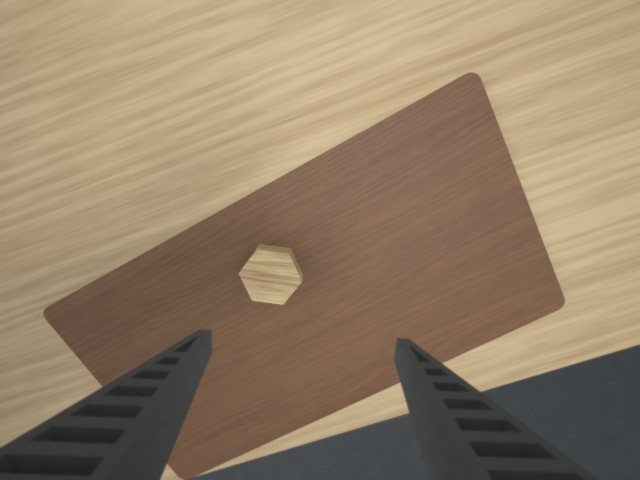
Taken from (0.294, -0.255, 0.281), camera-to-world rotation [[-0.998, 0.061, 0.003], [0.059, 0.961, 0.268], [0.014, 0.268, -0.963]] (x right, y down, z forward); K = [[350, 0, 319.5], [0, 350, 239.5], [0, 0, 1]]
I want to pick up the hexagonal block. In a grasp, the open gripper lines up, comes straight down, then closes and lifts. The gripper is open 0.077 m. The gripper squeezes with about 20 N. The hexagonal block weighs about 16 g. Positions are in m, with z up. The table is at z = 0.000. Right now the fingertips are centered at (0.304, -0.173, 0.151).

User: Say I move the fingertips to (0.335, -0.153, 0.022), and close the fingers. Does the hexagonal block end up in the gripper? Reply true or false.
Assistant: false

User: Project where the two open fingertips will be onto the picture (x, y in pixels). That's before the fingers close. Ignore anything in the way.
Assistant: (223, 276) and (320, 281)

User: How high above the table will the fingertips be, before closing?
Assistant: 0.022 m

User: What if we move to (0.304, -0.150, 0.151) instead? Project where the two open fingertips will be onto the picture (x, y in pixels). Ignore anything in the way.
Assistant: (219, 387) and (395, 394)

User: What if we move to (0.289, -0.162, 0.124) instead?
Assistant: (259, 329) and (412, 336)

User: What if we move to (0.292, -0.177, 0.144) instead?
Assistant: (242, 324) and (419, 331)

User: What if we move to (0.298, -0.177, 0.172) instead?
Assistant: (210, 362) and (424, 370)

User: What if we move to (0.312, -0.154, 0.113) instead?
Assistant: (221, 334) and (364, 341)

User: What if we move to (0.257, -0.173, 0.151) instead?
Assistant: (323, 334) and (505, 342)

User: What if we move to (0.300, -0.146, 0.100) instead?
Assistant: (249, 334) and (381, 340)

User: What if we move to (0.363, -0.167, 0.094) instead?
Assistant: (139, 302) and (273, 308)
